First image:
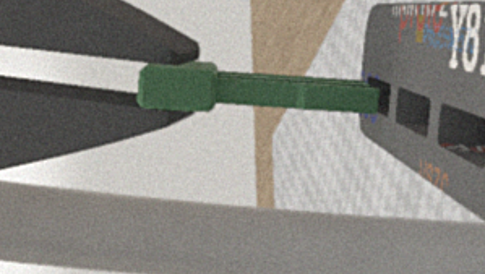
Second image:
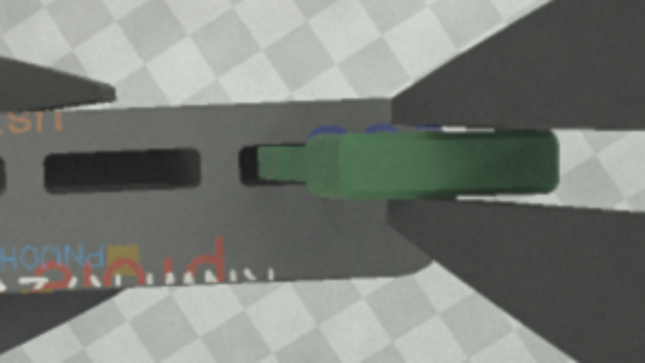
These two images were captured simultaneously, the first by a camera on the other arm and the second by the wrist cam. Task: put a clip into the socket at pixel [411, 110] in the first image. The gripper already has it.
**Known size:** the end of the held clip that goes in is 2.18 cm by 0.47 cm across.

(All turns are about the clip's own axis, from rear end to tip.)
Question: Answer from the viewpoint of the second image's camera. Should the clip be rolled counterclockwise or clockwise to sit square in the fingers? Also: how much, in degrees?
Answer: Clockwise, 4°
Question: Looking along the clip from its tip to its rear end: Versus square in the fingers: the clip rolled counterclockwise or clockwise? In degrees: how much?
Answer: Clockwise, 4°
